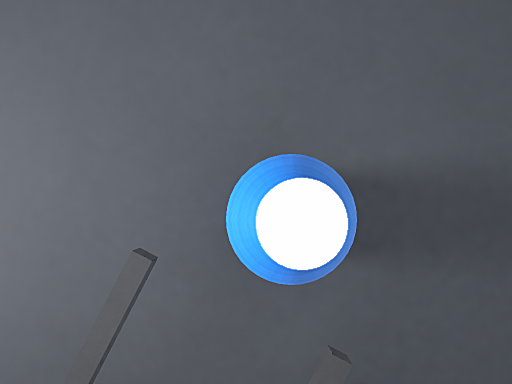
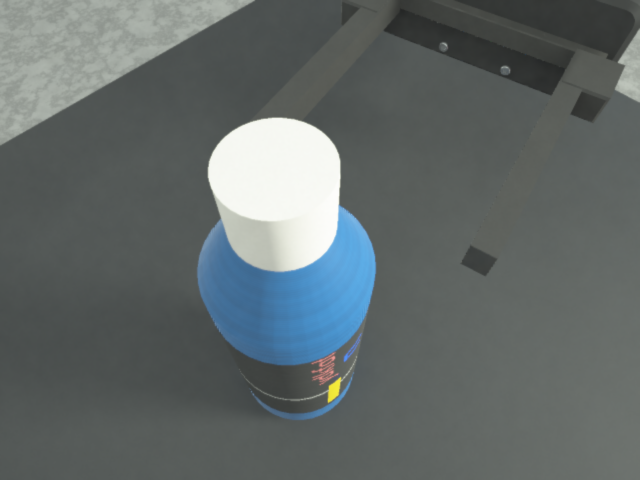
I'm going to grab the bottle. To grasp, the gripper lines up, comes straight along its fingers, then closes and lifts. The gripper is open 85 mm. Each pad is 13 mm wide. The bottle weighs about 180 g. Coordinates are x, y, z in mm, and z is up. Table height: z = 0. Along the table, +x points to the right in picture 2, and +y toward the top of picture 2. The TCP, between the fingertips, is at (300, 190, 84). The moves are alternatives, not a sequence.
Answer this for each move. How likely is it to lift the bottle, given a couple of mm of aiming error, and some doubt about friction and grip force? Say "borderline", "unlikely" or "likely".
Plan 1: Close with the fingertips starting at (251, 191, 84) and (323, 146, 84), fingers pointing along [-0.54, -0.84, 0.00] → unlikely
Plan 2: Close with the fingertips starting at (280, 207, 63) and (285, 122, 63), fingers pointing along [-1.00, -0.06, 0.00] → likely
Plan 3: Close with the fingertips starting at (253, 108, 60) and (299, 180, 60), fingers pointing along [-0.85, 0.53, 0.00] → likely
